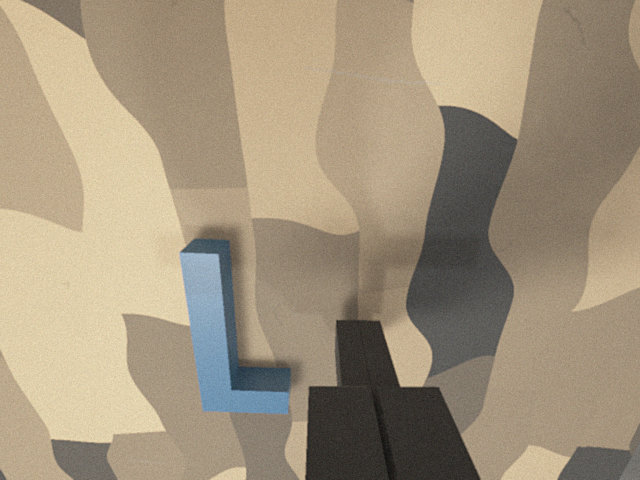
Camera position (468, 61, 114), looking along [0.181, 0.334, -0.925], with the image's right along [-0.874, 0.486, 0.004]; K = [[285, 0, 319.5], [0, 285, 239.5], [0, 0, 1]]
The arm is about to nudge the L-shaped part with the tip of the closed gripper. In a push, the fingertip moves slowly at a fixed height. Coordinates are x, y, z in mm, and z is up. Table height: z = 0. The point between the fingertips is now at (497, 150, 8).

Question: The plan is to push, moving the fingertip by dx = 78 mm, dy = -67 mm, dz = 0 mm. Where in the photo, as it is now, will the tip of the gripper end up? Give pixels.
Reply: (128, 296)

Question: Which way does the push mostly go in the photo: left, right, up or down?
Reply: left

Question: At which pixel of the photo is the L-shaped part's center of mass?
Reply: (227, 346)

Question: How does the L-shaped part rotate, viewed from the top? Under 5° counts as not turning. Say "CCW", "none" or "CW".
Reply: CCW

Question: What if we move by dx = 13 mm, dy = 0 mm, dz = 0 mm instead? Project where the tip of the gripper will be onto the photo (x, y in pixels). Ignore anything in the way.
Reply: (332, 343)

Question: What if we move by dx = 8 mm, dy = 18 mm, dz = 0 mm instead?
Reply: (358, 365)

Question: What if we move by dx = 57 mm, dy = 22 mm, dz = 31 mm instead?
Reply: (269, 471)

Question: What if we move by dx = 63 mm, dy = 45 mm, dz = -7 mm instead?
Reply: (292, 421)
